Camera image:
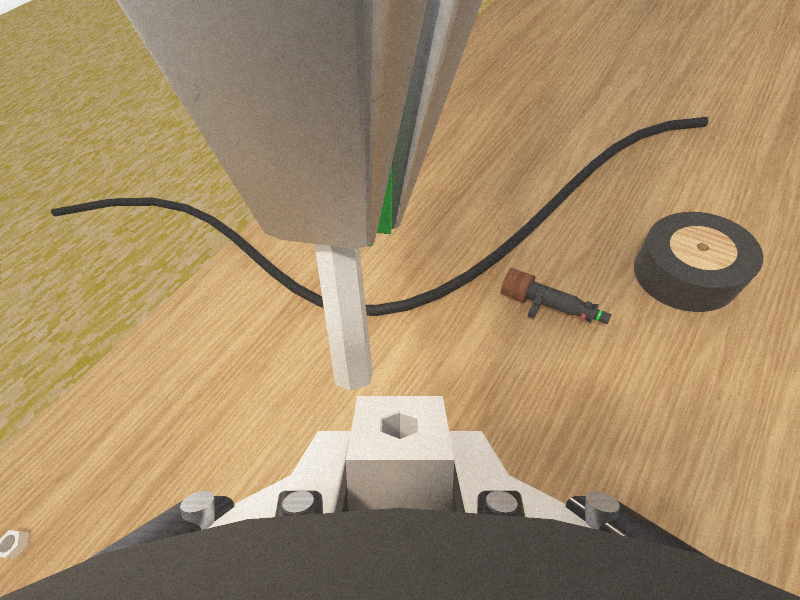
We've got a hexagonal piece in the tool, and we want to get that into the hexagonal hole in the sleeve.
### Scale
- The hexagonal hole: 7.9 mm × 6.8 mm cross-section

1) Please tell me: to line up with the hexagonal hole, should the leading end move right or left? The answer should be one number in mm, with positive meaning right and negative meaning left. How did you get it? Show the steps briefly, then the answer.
Leading end at [354, 379], hexagonal hole at [400, 424]
Gap along the axis ≈ 7.2 mm
Pushed straight in, it lands at [355, 411]
Its miss has a component of 43.9 px left
Scale that way ≈ 5.21 px/mm
Offset = 43.9 / 5.21 = 8.4 mm
Final answer: +8.4
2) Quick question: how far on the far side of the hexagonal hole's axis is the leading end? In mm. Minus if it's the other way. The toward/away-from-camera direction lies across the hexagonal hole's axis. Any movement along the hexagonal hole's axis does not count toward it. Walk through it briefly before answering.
Leading end at [354, 379], hexagonal hole at [400, 424]
Gap along the axis ≈ 7.2 mm
Pushed straight in, it lands at [355, 411]
Its miss has a component of 14.6 px away from the camera
Scale that way ≈ 3.16 px/mm
Offset = 14.6 / 3.16 = 4.6 mm
Final answer: +4.6
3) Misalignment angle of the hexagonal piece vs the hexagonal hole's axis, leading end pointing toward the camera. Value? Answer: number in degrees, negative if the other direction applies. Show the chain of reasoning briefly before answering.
Leading end at [354, 379]
20 mm back along its center line: [341, 280]
If it were straight, that would be at [350, 278]
The difference has a component of 1.0 px toward the camera
At about 1.67 px/mm, that's 1.0 / 1.67 = 0.6 mm
Its rear end leans asin(0.6 / 20) = 2° that way, so its leading end points away from the camera
Final answer: -2
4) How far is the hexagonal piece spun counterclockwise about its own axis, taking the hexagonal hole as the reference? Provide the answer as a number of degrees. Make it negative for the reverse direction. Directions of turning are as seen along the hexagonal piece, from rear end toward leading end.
-6
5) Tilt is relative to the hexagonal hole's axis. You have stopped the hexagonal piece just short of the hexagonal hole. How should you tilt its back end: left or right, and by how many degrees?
Right, 4°
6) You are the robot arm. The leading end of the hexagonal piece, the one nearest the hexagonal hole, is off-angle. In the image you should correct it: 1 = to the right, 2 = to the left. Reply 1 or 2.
2
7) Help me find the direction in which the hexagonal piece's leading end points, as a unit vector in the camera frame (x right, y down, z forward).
[0.07, 0.93, 0.36]
